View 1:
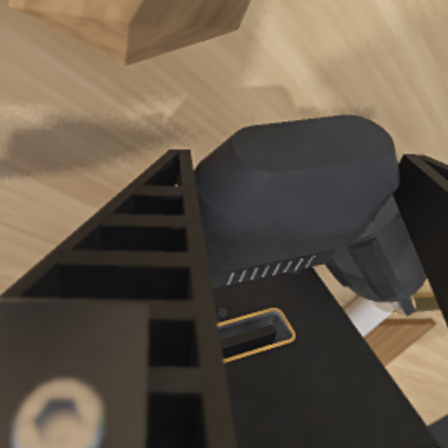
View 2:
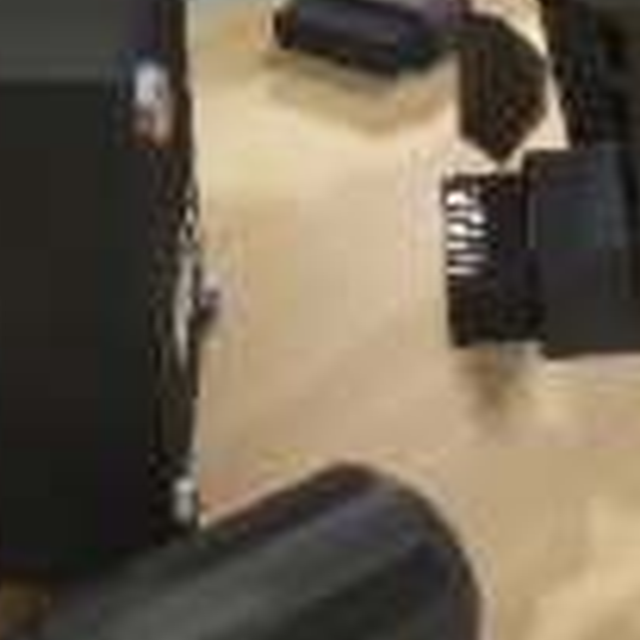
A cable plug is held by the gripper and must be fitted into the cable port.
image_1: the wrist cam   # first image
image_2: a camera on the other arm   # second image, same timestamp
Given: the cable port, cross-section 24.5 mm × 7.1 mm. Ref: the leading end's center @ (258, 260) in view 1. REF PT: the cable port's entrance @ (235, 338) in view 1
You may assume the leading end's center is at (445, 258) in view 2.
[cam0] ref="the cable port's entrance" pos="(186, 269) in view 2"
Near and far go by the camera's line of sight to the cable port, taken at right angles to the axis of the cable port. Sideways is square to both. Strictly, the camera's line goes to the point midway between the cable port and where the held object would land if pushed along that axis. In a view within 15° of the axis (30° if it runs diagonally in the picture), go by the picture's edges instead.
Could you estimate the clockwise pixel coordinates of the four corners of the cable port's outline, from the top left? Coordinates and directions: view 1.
(175, 338), (277, 309), (294, 337), (187, 370)
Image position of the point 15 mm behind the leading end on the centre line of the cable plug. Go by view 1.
(285, 204)
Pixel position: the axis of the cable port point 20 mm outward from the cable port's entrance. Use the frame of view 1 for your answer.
(250, 282)
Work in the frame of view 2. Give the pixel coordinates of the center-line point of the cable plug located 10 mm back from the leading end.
(539, 250)
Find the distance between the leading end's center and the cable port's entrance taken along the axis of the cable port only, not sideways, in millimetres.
28
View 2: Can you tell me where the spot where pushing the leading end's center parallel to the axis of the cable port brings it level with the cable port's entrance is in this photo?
(186, 261)
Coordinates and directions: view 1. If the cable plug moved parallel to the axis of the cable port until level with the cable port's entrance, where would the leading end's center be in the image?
(235, 342)
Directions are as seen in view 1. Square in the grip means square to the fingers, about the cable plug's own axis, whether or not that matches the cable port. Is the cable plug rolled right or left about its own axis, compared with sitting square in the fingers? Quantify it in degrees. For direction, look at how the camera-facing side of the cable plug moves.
17° right
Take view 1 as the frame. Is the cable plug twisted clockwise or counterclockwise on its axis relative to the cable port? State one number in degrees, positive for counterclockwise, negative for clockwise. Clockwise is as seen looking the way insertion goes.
-1
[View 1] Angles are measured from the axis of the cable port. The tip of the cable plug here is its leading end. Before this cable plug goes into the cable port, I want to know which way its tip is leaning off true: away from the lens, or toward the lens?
Away from the lens
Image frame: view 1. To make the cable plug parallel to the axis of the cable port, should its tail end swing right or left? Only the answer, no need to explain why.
Left
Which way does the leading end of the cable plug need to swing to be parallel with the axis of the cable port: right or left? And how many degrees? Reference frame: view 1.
6° right
